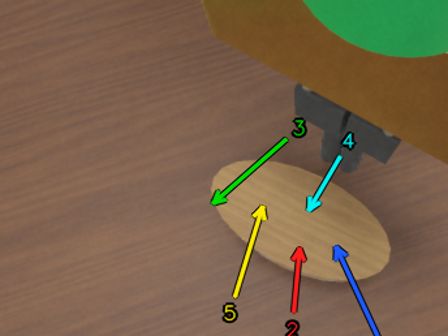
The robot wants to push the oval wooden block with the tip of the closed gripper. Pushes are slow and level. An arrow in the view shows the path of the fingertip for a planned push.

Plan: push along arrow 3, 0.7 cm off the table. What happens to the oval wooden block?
It slides, and turns counterclockwise by about 25° (seen from above).
